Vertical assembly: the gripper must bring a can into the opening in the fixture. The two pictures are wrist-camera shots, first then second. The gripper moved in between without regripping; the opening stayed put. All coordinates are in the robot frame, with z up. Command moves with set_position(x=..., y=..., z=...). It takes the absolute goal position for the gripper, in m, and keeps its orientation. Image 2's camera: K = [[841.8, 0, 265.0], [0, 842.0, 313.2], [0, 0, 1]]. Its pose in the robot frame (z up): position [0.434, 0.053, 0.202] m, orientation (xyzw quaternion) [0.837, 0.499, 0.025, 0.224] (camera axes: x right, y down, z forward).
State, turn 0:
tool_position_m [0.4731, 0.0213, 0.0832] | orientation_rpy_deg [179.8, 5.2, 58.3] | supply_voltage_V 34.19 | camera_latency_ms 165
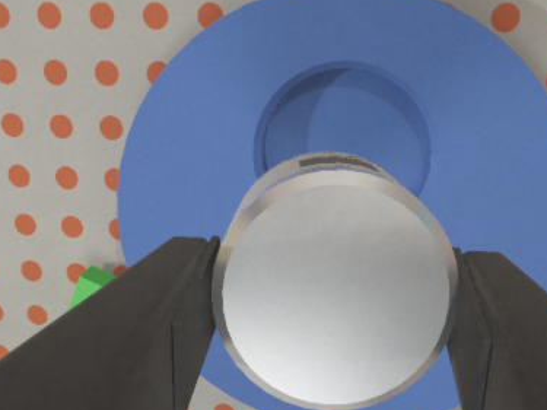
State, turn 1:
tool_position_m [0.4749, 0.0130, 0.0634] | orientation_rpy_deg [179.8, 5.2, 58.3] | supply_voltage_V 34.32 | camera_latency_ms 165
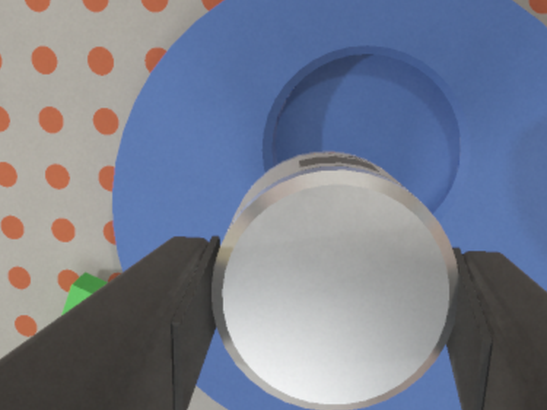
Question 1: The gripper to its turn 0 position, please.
set_position(x=0.4731, y=0.0213, z=0.0832)
